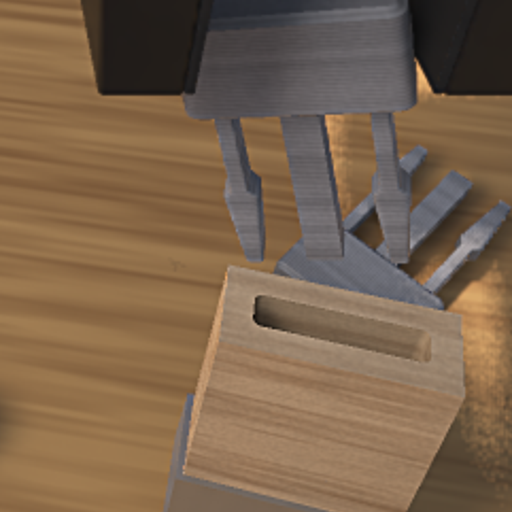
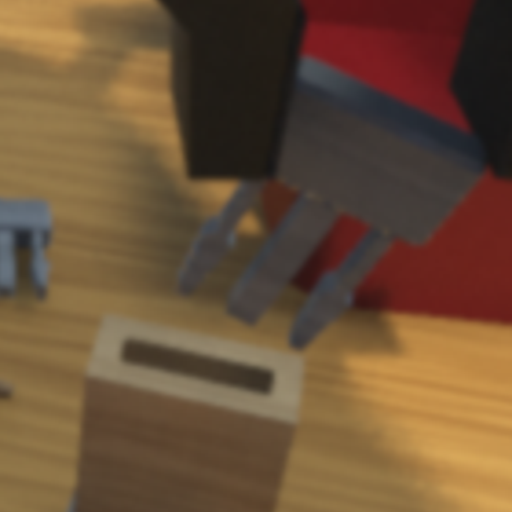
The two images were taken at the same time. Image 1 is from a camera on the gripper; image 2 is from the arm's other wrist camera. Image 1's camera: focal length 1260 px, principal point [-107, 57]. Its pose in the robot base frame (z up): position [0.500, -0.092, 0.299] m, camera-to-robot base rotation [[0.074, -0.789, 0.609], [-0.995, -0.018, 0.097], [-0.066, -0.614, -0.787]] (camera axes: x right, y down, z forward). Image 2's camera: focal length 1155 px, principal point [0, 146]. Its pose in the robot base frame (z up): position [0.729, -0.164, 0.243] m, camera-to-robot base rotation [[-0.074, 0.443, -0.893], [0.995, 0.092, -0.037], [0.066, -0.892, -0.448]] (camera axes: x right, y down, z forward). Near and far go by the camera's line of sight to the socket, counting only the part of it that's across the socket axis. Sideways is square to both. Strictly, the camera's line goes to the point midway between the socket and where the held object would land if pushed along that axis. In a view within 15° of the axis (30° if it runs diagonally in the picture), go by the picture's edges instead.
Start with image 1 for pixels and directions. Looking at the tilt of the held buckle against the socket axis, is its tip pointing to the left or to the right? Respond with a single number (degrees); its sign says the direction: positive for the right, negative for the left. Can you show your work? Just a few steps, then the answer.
Tip at [326, 249]
30 mm back along its center line: [295, 77]
If it were straight, that would be at [381, 85]
The difference has a component of 84.4 px to the left
At about 8.93 px/mm, that's 84.4 / 8.93 = 9.5 mm
Its tail end leans asin(9.5 / 30) = 18° that way, so its tip points to the right
So: +18

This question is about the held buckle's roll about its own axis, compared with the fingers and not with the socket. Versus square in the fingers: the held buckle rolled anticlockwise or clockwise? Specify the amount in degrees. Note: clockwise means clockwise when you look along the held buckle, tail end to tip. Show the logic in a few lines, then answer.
Across its tip, its midline runs from [247, 249] to [409, 249]
Square in the fingers, that would run from [249, 267] to [405, 232]
So it's rolled about 18° clockwise
So: Clockwise, 18°

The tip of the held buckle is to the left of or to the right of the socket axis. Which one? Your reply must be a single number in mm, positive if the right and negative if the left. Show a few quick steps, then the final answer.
Tip at [326, 249], socket at [341, 328]
Gap along the axis ≈ 14.1 mm
Pushed straight in, it lands at [304, 313]
Its miss has a component of 39.0 px to the left
Scale that way ≈ 7.7 px/mm
Offset = 39.0 / 7.7 = 5.1 mm
So: -5.1

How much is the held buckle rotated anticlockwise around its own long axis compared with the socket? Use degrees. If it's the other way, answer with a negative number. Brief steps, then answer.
Across its tip, its midline runs from [247, 249] to [409, 249]
Matched to the socket, that would run from [247, 249] to [409, 249]
So it's rolled about 0°
So: 0

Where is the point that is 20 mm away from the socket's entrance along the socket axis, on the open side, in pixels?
[376, 234]

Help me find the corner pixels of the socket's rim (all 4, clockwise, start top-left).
[255, 293], [430, 331], [431, 364], [252, 324]

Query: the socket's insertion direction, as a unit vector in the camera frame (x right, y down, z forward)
[0.01, 0.74, 0.67]

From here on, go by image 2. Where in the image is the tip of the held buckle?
[239, 311]

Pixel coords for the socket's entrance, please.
[196, 365]

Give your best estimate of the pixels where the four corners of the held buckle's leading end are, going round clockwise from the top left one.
[179, 271], [304, 331], [301, 353], [173, 292]

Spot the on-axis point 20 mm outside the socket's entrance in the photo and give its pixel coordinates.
[212, 270]

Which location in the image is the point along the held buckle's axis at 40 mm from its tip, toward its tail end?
[385, 118]

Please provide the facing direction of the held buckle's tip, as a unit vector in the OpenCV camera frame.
[-0.31, 0.69, 0.65]

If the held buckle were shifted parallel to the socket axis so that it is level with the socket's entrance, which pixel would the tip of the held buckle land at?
[227, 377]

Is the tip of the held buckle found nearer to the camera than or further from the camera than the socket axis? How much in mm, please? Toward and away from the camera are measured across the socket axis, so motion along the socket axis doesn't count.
Nearer, 1.1 mm

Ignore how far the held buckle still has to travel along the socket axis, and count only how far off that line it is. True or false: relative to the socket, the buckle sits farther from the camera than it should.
False
